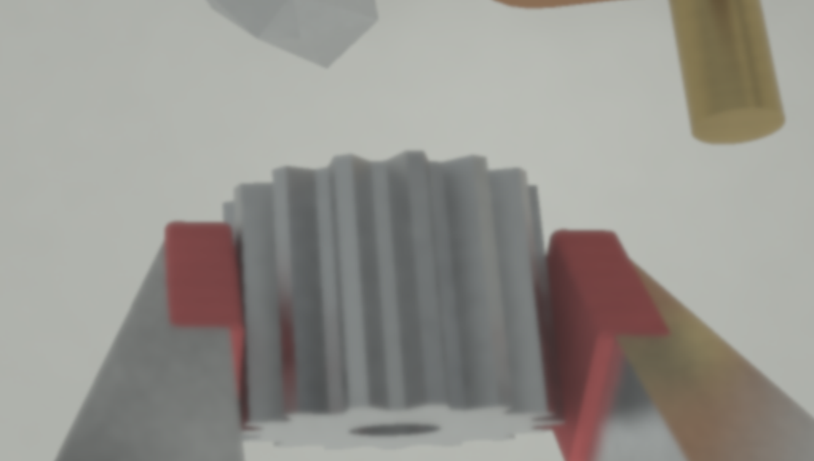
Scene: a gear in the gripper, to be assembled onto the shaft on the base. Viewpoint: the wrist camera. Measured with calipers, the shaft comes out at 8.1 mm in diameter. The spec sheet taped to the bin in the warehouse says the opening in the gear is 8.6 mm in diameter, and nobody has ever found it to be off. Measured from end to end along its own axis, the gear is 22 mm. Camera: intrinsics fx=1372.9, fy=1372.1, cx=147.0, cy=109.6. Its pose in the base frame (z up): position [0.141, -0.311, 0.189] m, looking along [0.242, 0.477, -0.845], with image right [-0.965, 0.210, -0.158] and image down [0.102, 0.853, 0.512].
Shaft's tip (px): [737, 126]
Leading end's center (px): [377, 200]
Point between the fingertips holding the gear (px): [382, 294]
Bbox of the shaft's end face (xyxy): [691, 108, 785, 144]
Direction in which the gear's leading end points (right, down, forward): [-0.01, -0.94, 0.35]
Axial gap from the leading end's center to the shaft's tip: 3.0 mm
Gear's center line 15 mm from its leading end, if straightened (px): [386, 349]
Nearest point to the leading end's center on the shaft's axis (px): [743, 157]
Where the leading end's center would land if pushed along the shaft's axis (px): [375, 172]
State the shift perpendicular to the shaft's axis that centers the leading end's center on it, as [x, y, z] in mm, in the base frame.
[-33.5, -2.5, 1.7]
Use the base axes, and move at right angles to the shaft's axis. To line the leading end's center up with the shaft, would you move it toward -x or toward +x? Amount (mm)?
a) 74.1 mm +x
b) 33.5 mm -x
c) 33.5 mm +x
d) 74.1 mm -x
b
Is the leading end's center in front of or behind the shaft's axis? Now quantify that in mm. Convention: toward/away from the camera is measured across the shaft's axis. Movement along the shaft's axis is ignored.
1.7 mm behind
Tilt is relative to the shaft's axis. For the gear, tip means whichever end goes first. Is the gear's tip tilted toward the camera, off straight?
Yes.
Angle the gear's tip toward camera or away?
away
